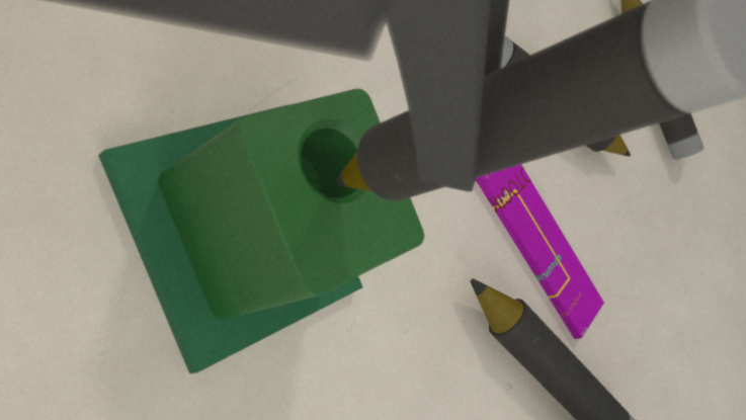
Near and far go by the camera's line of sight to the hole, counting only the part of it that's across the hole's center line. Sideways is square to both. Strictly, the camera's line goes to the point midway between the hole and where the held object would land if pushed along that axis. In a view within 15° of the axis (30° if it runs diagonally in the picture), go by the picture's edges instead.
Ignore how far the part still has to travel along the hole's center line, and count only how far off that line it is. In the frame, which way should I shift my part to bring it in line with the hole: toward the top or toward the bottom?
top
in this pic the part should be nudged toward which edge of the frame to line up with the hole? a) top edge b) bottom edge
a
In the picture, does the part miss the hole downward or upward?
It misses downward in the picture.
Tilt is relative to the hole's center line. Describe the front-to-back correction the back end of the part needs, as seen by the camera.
Leaning away from the camera
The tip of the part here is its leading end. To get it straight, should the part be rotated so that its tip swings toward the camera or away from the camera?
Toward the camera
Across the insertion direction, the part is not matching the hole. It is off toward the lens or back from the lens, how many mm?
Toward the lens, 2.8 mm.
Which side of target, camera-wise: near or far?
Near.
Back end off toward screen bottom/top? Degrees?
Toward screen bottom, 2°
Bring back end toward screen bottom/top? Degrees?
Toward screen top, 2°
